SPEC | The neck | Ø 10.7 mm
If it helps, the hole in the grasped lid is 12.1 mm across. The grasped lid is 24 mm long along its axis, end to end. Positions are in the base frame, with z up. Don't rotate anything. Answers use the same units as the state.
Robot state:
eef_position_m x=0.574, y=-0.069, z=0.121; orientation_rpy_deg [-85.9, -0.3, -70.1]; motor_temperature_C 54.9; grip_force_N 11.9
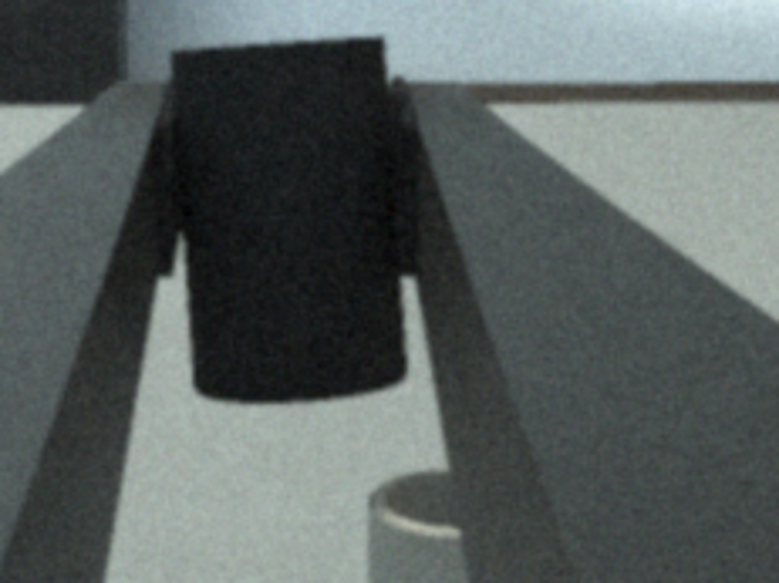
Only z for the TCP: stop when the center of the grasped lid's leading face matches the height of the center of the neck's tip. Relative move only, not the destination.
x=0.000, y=0.000, z=-0.003
